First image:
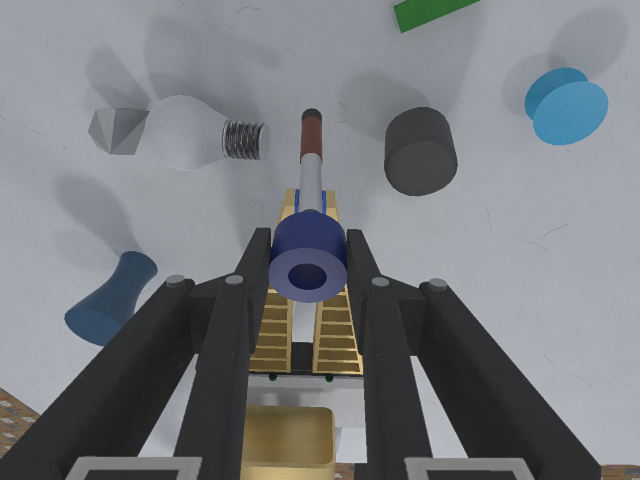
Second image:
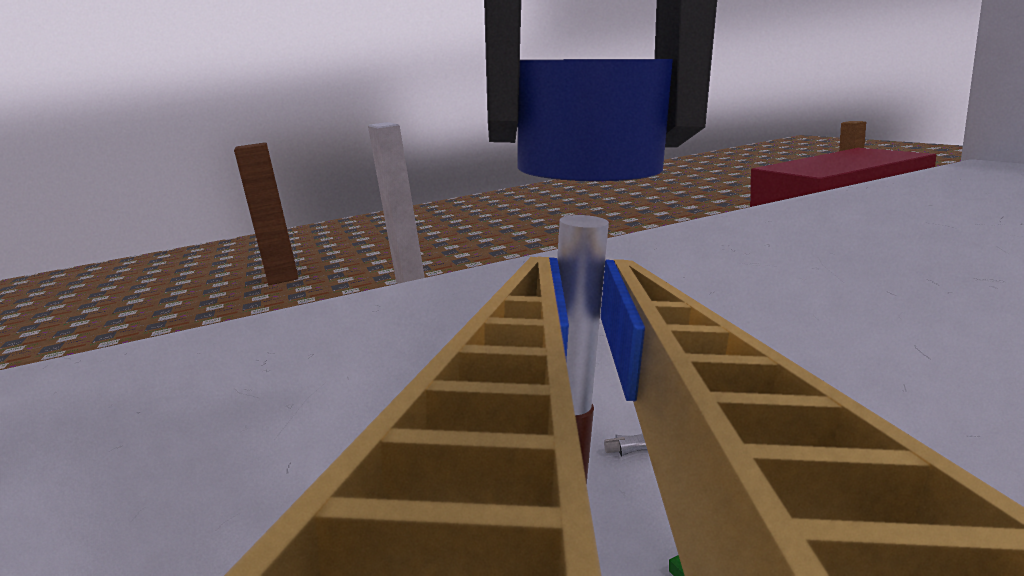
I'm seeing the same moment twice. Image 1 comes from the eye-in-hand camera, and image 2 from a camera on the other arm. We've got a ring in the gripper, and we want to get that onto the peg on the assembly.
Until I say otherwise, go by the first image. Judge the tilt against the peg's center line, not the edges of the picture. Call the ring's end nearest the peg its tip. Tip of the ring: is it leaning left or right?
Right.
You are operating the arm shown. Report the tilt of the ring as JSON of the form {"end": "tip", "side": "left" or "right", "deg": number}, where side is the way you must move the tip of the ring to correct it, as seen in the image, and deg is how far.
{"end": "tip", "side": "left", "deg": 2}
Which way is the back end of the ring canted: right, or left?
It's canted left.
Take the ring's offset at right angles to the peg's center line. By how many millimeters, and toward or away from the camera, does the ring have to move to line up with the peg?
1.5 mm toward the camera.
